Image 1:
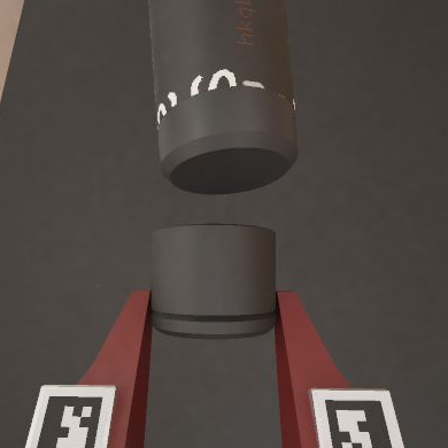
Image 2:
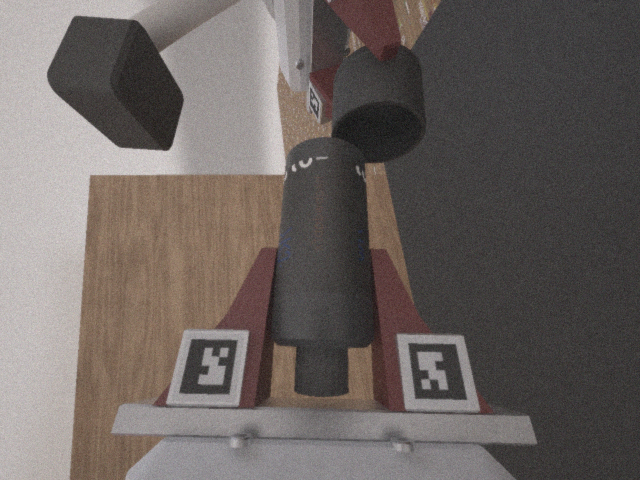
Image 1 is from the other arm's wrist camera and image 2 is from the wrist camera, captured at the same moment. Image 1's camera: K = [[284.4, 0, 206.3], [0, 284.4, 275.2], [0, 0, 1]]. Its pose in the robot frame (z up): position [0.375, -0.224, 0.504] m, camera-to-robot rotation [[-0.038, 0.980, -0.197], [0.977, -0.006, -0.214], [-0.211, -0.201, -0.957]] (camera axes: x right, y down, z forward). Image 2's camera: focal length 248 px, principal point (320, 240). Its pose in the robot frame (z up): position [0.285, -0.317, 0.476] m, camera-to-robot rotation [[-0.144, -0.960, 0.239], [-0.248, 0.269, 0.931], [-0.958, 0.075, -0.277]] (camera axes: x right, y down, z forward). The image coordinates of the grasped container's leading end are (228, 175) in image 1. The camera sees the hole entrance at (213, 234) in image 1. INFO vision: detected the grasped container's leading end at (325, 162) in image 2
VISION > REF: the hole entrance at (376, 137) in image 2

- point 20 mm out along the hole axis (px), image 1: (213, 169)
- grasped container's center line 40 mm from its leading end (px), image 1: (215, 10)
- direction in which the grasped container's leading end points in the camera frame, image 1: [0.08, 1.00, -0.03]
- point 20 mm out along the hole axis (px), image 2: (377, 181)
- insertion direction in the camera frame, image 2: [0.05, -0.96, 0.28]
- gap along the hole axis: 11 mm
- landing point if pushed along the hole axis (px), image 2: (326, 139)
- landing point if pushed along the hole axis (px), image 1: (228, 221)
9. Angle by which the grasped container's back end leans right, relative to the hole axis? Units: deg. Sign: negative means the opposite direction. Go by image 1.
-5
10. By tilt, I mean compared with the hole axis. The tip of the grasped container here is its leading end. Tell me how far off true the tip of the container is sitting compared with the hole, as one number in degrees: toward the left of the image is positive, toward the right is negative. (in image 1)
-5°
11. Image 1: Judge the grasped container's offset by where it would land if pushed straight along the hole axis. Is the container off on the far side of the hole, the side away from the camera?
No
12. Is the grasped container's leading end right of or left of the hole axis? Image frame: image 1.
right
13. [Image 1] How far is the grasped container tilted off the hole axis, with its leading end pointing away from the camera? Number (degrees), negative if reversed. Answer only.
-1
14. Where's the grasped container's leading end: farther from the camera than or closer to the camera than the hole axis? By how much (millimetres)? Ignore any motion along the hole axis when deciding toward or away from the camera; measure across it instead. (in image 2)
0 mm
